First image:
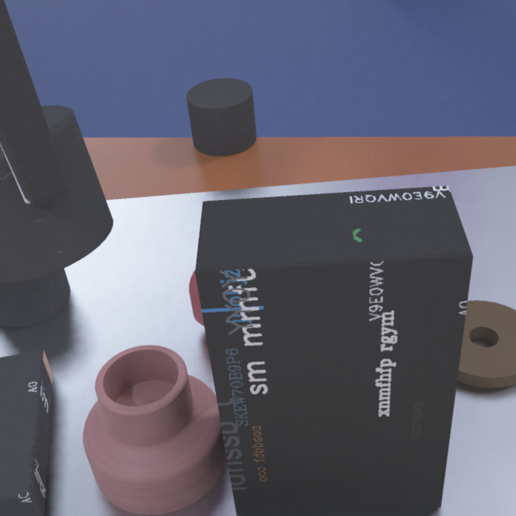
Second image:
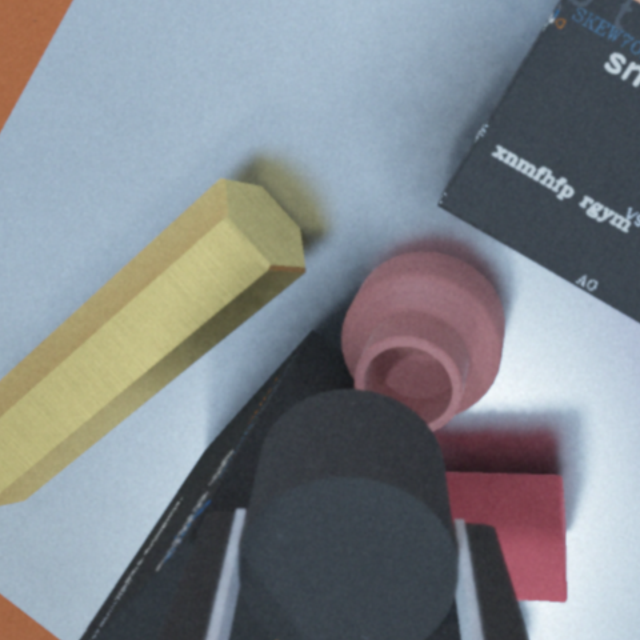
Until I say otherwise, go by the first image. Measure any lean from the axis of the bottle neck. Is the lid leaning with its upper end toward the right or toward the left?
Its upper end is leaning toward the left.
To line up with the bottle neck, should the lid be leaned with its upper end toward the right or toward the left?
Its upper end should be leaned toward the right.
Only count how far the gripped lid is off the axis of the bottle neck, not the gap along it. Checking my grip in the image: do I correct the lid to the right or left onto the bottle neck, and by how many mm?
Right, 13.6 mm
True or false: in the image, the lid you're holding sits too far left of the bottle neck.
True
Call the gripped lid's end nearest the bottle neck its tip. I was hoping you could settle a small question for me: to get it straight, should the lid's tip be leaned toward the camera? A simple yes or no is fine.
No
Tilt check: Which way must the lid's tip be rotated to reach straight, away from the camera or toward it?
The tip must be rotated 10° away from the camera.
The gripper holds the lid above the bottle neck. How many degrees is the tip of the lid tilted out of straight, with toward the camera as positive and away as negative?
+10°
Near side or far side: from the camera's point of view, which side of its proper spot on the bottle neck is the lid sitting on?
Near side
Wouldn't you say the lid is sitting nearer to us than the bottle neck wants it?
Yes
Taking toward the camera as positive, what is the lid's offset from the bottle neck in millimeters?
5.5 mm
